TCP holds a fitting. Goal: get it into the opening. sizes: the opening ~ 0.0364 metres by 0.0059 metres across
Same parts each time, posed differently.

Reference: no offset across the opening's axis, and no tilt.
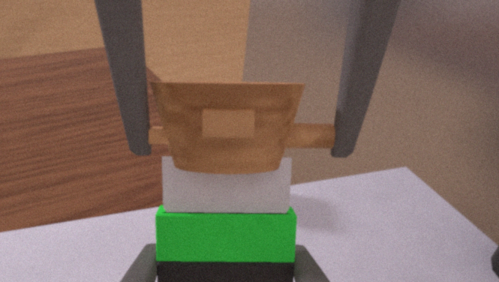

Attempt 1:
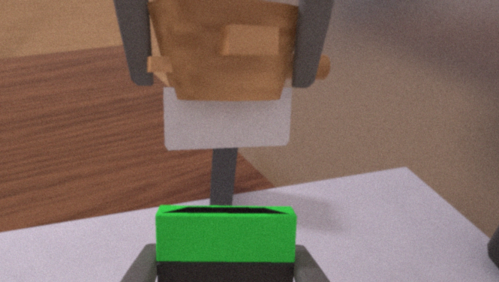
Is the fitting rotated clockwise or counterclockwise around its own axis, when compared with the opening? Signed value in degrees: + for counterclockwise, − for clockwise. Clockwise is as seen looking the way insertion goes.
17.2
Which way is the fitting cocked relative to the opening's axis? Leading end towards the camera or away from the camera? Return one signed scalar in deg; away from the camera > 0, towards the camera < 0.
-0.1
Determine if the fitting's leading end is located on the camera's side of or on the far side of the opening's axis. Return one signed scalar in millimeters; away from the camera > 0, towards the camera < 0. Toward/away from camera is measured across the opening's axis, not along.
0.1
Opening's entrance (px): [226, 210]
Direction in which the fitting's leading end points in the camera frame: [-0.01, 0.97, 0.24]

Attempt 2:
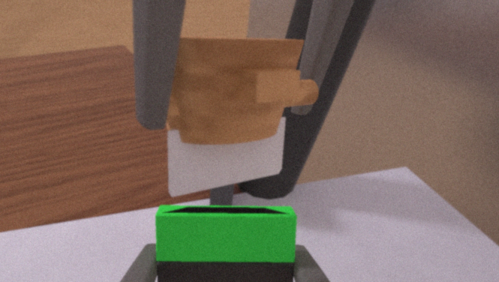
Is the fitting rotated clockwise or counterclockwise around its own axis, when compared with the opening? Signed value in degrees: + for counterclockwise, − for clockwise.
34.7
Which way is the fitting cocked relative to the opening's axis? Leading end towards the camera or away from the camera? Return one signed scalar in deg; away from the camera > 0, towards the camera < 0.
5.3
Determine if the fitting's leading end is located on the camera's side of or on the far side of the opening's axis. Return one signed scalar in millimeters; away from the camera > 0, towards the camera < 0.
-8.1
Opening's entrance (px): [226, 210]
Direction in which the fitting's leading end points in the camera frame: [-0.03, 0.94, 0.33]

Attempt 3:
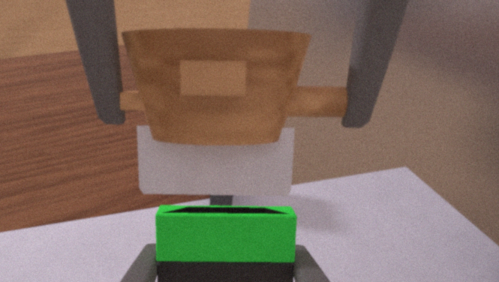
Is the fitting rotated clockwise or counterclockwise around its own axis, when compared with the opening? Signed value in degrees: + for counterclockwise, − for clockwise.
-1.2
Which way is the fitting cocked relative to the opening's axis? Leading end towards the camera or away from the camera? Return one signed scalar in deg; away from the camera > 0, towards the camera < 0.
0.0
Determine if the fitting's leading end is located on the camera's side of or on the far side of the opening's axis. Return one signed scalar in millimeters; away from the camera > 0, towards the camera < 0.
-17.5
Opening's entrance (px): [226, 210]
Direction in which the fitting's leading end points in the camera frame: [-0.01, 0.97, 0.24]

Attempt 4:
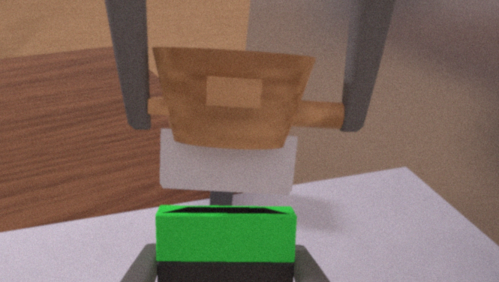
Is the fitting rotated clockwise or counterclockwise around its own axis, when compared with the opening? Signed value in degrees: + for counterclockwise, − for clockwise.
0.0
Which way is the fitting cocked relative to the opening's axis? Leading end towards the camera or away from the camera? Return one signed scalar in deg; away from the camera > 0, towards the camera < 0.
-0.1
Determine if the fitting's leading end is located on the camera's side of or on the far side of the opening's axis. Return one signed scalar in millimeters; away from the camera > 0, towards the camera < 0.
-4.1
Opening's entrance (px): [226, 210]
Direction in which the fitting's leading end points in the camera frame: [-0.06, 0.97, 0.24]

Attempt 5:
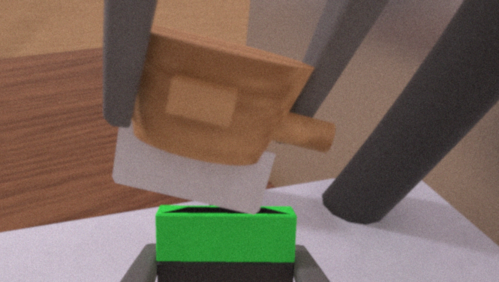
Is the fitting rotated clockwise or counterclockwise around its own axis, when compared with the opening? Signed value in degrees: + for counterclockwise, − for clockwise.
-2.4
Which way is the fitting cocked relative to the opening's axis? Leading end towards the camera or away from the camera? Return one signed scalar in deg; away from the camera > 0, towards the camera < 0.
8.9
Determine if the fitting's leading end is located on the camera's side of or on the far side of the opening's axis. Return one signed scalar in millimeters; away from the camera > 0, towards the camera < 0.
-16.4
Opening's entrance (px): [226, 210]
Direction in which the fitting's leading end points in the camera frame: [-0.22, 0.90, 0.37]

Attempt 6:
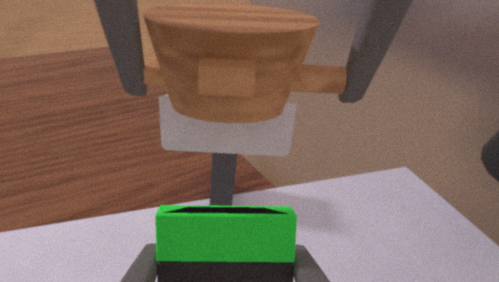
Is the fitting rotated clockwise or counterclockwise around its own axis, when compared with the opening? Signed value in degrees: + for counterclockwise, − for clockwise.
-2.6
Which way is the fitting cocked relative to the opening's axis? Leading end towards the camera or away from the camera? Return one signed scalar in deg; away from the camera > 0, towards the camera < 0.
20.0
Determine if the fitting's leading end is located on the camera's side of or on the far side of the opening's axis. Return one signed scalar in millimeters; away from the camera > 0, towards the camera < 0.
2.3
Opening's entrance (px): [226, 210]
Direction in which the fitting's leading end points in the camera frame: [-0.03, 0.83, 0.56]

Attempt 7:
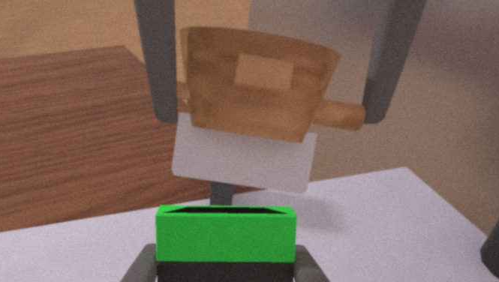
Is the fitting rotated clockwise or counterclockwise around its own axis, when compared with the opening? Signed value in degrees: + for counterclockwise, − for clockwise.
1.5
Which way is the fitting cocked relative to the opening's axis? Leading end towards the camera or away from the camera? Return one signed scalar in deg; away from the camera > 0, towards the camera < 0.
-7.2
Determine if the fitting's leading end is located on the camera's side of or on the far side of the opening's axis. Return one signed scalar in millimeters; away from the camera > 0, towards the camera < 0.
-7.7
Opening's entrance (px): [226, 210]
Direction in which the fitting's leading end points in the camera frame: [-0.15, 0.98, 0.12]
